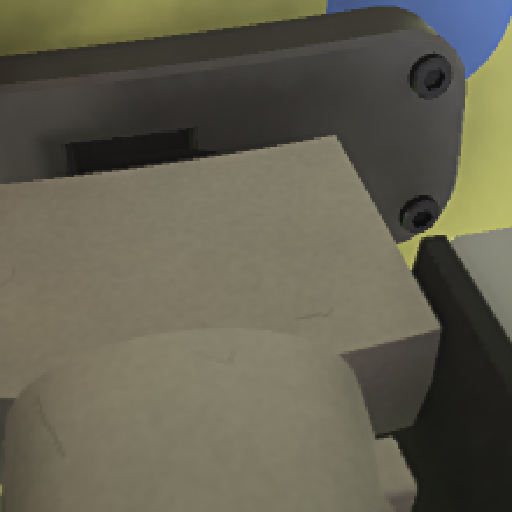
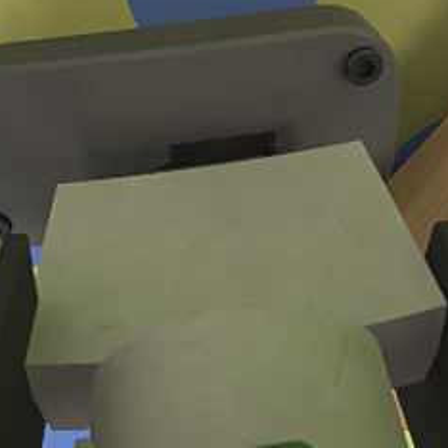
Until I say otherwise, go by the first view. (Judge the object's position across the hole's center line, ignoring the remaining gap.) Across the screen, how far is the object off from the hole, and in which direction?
2.1 mm to the right
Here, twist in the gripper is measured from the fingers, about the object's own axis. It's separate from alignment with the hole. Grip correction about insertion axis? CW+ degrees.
+9°
